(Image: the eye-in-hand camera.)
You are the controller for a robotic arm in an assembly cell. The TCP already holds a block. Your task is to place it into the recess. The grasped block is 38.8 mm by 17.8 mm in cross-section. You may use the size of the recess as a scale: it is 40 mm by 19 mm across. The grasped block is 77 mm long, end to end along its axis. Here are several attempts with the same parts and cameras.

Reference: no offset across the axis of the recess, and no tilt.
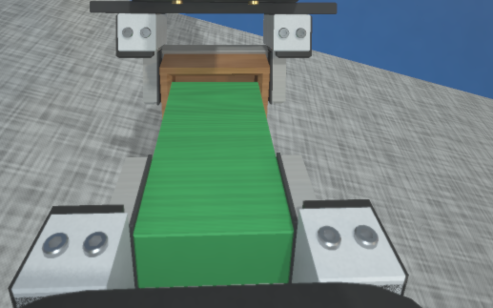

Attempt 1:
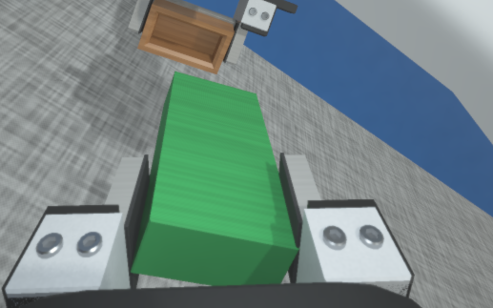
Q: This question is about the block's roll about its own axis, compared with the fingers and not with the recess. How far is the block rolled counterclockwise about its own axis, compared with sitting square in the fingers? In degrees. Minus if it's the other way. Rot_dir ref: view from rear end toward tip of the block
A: -18
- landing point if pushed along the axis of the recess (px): (211, 53)

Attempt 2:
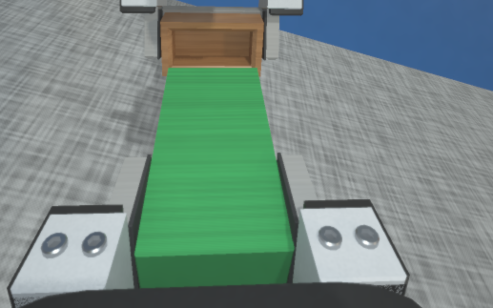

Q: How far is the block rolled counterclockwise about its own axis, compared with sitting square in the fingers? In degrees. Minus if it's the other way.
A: -1
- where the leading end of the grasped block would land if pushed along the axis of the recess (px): (213, 64)

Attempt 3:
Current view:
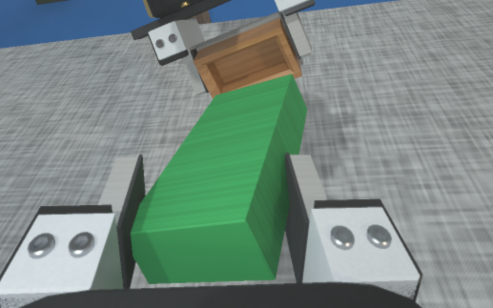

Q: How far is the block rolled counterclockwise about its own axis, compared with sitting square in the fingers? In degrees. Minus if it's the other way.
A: 26
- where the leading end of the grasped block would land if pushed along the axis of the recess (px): (261, 75)

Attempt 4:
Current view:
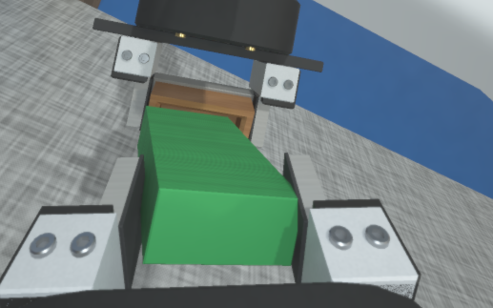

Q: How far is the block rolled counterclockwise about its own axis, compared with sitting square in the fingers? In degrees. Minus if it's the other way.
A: -12
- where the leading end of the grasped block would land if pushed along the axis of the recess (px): (184, 123)
